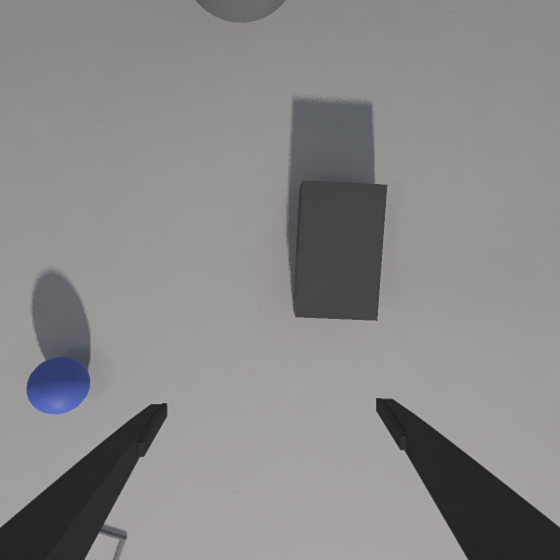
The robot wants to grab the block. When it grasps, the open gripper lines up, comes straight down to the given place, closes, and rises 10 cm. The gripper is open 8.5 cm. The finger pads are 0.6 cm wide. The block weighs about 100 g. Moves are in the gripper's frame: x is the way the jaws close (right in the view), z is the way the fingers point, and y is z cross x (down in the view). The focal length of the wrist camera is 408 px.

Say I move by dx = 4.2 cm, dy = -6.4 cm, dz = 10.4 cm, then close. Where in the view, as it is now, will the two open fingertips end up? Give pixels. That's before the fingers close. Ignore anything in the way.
[268, 245] and [399, 243]

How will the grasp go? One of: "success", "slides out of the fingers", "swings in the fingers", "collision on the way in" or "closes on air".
success

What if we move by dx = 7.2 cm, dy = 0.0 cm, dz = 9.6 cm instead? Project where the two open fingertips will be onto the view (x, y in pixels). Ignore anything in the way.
[317, 344] and [447, 341]

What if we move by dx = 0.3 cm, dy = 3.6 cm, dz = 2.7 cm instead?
[191, 458] and [366, 453]
